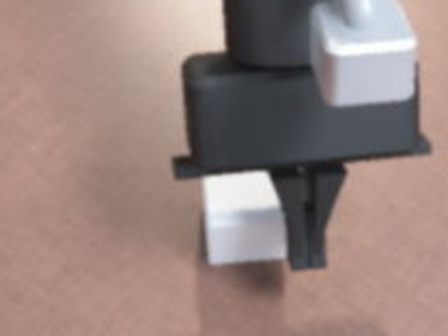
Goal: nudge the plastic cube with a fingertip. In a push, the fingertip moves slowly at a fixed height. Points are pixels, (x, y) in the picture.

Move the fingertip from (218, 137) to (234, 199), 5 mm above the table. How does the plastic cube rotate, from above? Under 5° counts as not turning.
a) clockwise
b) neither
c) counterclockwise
b

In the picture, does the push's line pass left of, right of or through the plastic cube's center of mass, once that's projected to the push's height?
Through it

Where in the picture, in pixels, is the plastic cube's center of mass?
(244, 209)

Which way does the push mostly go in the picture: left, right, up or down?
down
